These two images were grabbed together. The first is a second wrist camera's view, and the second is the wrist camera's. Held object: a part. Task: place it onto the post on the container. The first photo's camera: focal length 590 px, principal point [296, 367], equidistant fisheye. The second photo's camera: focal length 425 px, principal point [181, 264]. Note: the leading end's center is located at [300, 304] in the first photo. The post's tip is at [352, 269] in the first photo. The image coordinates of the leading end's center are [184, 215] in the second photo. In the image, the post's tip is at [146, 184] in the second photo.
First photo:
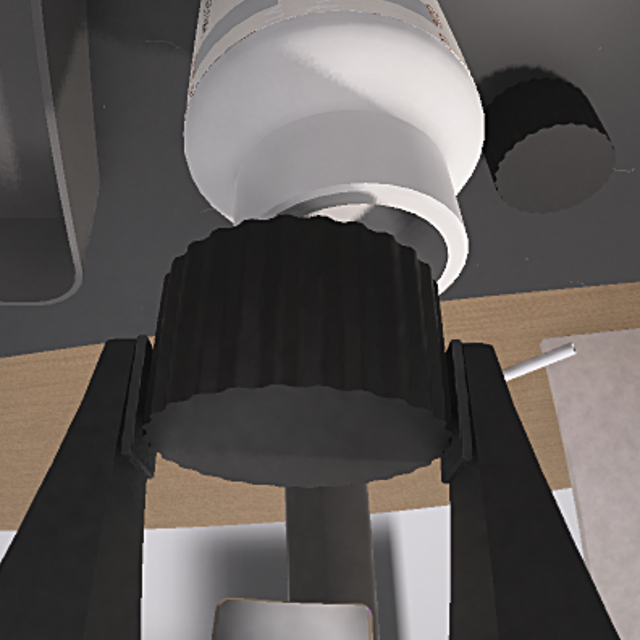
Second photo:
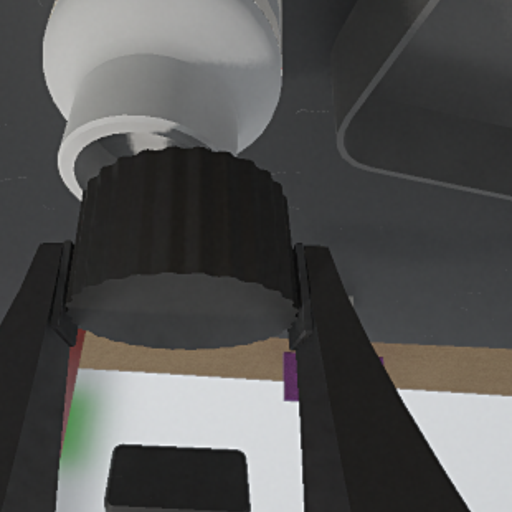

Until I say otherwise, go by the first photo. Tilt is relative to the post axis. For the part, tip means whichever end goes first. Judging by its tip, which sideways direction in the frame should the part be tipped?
Left
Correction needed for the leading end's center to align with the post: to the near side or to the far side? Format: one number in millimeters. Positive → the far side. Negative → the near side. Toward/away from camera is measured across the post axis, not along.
1.5
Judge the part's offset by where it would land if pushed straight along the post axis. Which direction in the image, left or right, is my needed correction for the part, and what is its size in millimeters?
Right, 9.7 mm
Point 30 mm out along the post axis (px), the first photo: [370, 425]
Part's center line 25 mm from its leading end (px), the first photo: [297, 442]
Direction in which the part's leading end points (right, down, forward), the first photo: [0.02, -0.90, 0.44]
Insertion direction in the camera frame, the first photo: [-0.05, -0.90, 0.44]
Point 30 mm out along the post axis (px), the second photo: [128, 299]
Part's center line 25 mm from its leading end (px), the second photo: [181, 316]
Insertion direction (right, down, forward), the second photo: [0.09, -0.89, 0.44]
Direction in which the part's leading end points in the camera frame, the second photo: [0.02, -0.90, 0.44]
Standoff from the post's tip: 7.6 mm
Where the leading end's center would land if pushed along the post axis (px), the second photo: [186, 189]
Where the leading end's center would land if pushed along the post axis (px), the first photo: [298, 269]
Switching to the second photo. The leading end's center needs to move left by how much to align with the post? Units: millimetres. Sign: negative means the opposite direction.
9.8
